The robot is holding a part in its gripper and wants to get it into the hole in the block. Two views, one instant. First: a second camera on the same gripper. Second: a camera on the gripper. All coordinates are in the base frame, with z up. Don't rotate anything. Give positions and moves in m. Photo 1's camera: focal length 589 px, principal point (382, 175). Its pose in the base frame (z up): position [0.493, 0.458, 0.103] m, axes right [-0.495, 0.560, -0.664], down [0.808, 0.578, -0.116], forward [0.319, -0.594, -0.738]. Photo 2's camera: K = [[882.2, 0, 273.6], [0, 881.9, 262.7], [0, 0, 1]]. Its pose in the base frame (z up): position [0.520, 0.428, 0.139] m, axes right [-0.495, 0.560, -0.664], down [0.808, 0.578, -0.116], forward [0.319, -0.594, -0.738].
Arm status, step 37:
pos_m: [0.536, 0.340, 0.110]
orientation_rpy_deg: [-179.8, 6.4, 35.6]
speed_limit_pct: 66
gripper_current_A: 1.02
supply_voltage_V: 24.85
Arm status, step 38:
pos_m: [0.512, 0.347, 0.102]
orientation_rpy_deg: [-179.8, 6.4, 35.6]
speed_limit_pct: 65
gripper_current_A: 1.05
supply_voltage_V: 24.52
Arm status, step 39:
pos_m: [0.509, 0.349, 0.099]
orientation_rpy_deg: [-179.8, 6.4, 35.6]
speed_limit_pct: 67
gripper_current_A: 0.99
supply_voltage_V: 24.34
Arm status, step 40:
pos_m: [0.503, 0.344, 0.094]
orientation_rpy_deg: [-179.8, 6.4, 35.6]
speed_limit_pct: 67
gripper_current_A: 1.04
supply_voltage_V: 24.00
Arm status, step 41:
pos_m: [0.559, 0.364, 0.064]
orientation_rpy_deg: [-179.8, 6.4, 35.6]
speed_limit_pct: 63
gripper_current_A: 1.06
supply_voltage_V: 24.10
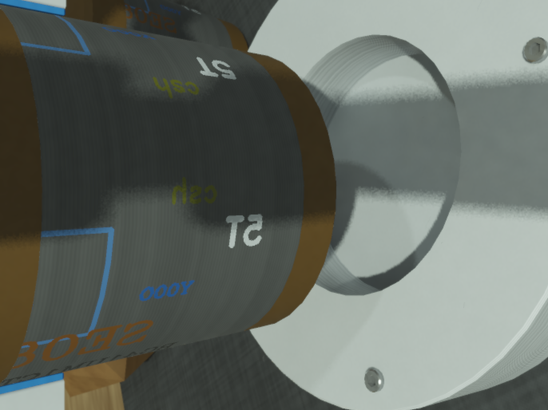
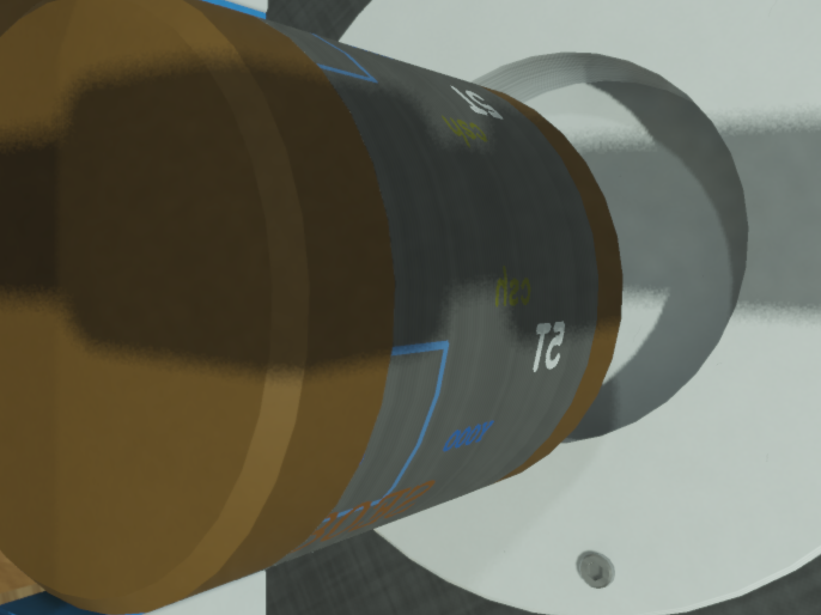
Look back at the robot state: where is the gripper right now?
[0.559, 0.364, 0.064]
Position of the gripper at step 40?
[0.503, 0.344, 0.094]
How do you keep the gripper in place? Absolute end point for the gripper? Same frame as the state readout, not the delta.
[0.559, 0.364, 0.064]
